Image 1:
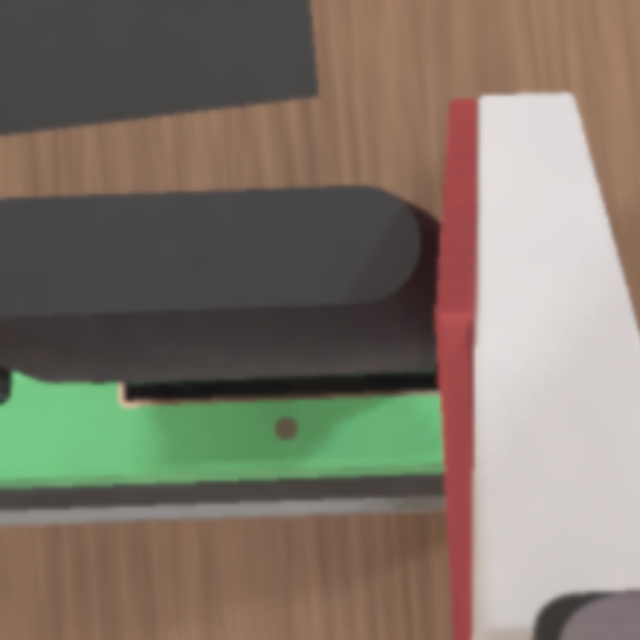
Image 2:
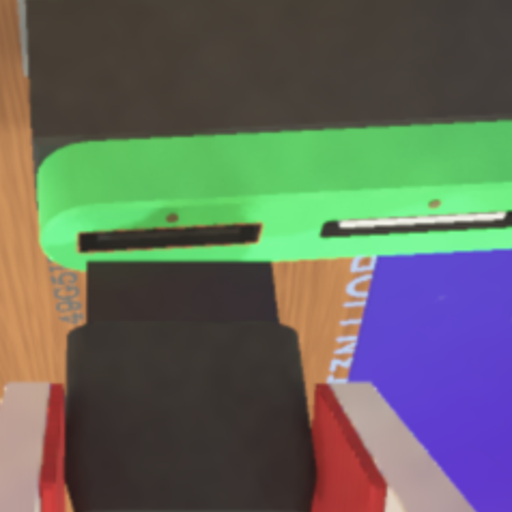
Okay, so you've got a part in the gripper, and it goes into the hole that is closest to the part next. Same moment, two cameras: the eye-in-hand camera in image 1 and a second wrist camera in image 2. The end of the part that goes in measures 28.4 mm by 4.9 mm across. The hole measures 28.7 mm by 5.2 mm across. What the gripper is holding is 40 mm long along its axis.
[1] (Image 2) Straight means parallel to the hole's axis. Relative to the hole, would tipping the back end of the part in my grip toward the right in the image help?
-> Yes
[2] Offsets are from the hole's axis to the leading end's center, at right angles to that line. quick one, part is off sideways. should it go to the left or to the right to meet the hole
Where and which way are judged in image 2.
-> to the left
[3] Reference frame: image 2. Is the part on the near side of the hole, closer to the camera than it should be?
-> No
